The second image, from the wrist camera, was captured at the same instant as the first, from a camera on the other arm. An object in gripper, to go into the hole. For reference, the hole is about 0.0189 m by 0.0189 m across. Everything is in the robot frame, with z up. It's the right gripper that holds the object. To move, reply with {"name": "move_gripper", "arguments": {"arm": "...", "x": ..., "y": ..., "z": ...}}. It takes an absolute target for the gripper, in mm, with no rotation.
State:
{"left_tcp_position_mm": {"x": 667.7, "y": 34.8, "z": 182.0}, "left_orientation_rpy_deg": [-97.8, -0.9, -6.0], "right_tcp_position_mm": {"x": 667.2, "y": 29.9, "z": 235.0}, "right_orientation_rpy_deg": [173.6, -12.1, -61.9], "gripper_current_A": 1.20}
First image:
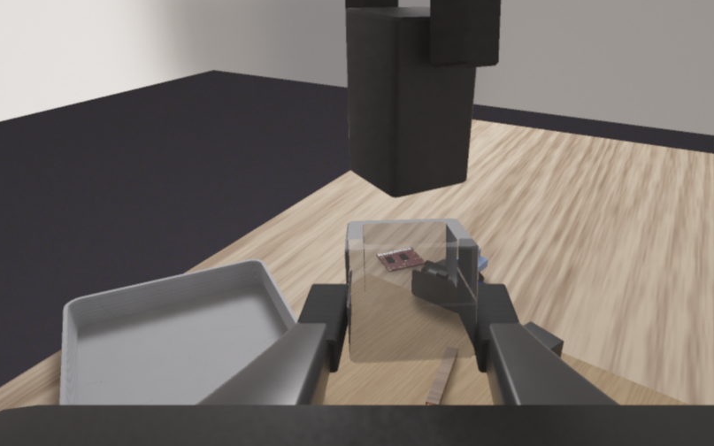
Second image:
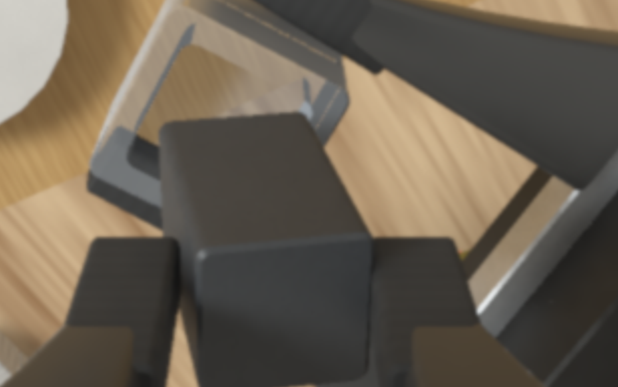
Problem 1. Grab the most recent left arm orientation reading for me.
[-97.8, -0.9, -6.0]
